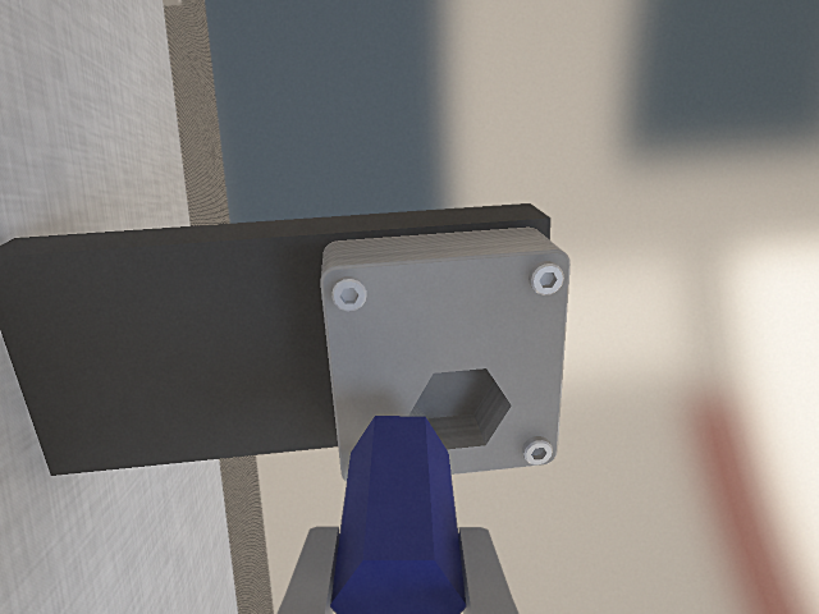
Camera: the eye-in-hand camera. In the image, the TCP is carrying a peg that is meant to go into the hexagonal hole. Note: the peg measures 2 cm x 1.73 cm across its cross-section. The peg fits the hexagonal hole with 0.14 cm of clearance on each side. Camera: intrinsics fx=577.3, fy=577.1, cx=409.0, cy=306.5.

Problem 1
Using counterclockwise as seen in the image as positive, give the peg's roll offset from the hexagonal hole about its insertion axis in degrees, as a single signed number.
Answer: -3
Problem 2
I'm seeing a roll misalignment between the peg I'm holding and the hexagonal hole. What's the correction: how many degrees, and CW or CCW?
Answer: 3° CCW
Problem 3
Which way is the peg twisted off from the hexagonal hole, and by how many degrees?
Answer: Clockwise, 3°
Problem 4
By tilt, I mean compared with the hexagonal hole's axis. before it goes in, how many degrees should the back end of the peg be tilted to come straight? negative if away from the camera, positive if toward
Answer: -2°
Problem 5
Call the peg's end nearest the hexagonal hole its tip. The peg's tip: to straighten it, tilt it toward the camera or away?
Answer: Toward, by 2°.
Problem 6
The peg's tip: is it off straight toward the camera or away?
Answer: Away, by 2°.
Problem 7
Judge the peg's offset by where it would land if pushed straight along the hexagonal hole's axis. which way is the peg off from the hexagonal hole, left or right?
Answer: left
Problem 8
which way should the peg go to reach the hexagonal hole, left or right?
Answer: right
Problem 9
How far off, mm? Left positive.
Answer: 14.7 mm
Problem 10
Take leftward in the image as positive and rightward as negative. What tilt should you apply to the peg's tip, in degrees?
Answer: 5°
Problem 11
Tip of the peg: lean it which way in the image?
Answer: Left
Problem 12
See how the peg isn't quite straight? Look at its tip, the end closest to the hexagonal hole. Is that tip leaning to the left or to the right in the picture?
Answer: Right
